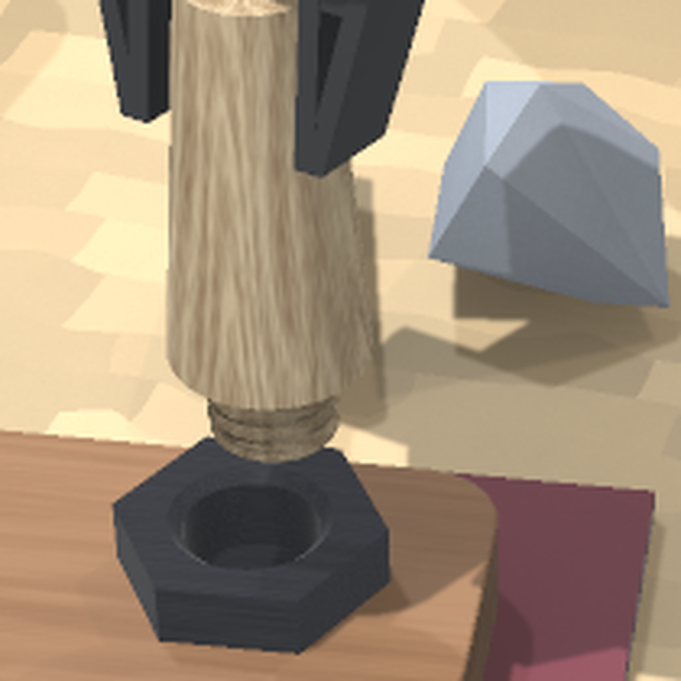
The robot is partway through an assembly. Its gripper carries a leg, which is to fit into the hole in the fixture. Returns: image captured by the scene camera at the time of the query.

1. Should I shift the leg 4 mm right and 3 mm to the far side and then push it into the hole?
No. That move goes the wrong way. Shift the leg 4 mm left and 3 mm to the far side. Then push it straight in.
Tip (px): (275, 425)
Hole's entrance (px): (250, 516)
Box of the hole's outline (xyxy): [180, 473, 319, 561]
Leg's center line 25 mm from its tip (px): (265, 252)
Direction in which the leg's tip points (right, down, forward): [-0.03, 0.75, 0.67]
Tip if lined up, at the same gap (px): (243, 409)
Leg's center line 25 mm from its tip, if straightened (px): (265, 252)
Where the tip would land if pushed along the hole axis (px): (281, 532)
